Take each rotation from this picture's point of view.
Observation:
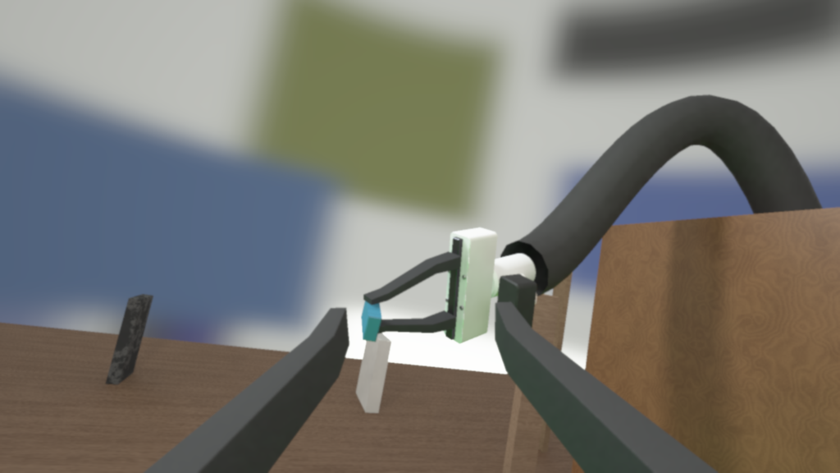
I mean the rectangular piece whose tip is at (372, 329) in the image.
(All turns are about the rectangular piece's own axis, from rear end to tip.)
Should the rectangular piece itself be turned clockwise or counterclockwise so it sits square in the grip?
Counterclockwise

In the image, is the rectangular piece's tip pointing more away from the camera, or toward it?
Toward
